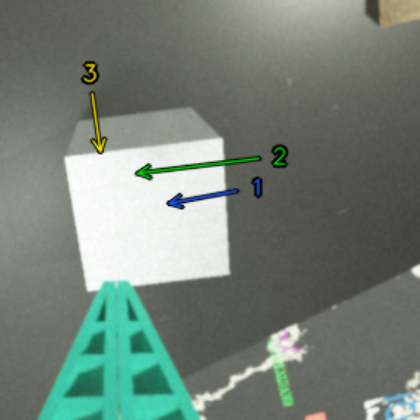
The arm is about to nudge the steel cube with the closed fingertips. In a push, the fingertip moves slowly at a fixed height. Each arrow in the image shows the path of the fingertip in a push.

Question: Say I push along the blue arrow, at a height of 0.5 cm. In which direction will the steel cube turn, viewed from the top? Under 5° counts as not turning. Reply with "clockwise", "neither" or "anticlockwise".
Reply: clockwise
